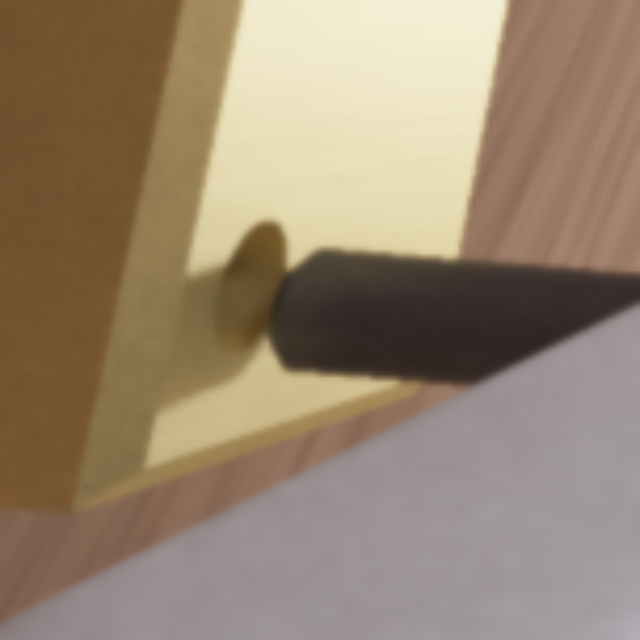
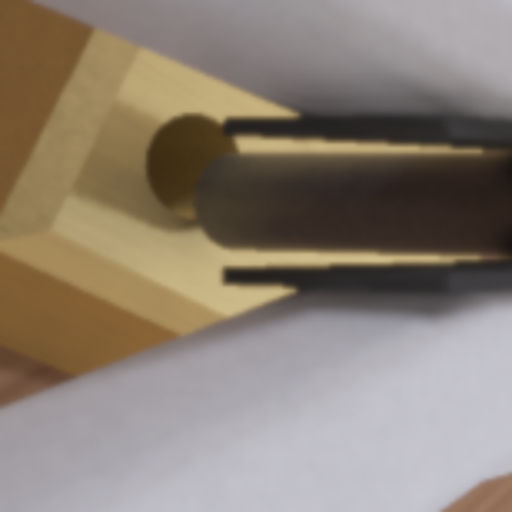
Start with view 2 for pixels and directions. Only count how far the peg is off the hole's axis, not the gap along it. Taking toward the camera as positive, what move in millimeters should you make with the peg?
2 mm

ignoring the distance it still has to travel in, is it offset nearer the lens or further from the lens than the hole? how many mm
further from the lens, 2 mm

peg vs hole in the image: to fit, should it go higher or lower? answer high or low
high
